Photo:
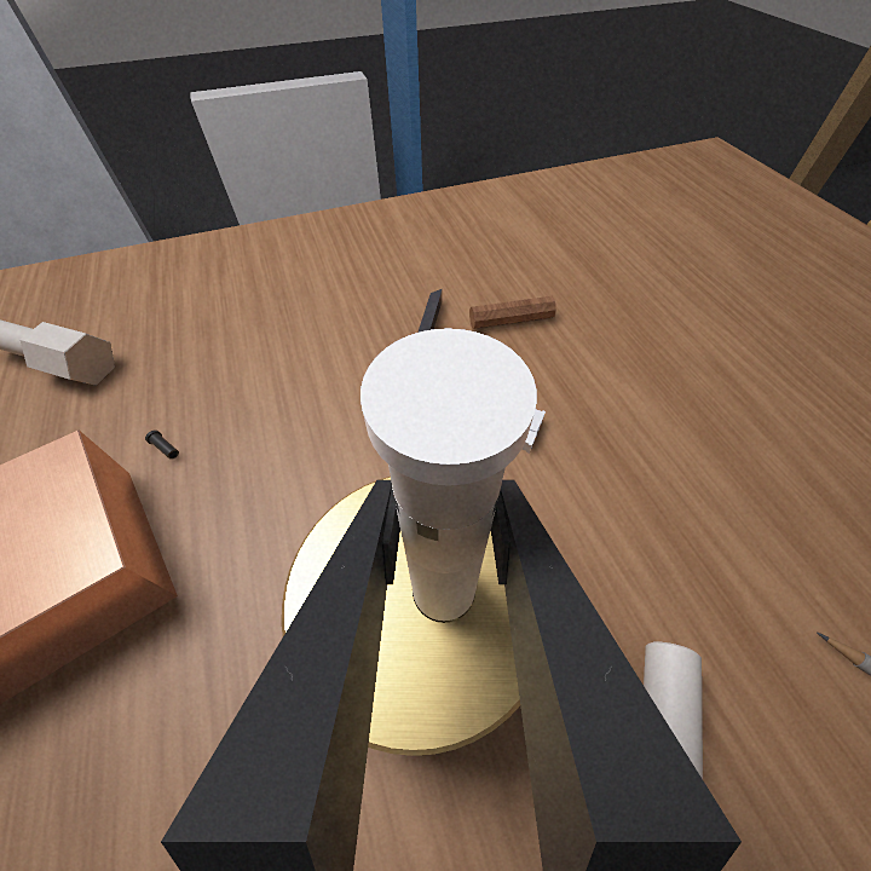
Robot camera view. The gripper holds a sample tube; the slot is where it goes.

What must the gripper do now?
It's lined up and straight, so slide it straight in.
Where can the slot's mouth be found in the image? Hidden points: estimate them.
[443, 589]
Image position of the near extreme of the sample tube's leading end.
[443, 618]
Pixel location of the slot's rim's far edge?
[444, 558]
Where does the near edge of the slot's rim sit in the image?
[443, 622]
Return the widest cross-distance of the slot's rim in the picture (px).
64
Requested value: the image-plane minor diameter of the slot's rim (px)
63
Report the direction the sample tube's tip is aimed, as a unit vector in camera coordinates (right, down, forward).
[0.00, 0.56, 0.83]
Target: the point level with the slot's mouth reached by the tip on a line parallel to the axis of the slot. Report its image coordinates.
[443, 589]
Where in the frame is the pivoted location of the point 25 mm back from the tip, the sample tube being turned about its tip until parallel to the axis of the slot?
[444, 565]
